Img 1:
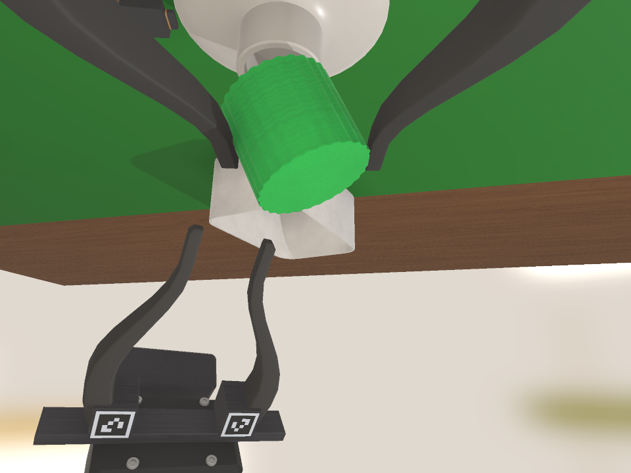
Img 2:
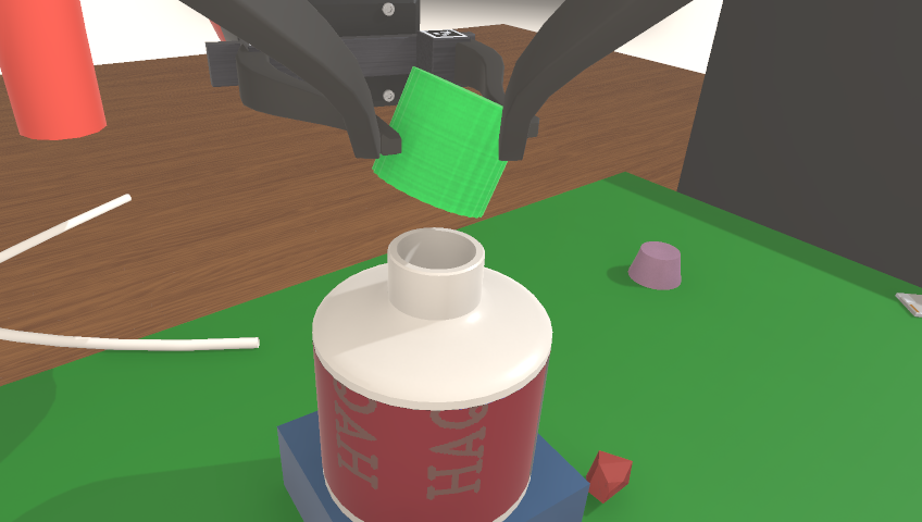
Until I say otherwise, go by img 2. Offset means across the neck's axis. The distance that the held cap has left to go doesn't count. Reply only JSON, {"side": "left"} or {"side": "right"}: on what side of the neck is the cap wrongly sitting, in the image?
{"side": "left"}
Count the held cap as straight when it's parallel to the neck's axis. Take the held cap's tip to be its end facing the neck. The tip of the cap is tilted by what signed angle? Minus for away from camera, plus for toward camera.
+13°
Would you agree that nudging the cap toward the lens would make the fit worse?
No
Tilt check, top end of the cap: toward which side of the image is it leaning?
Right
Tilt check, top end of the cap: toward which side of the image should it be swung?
Left
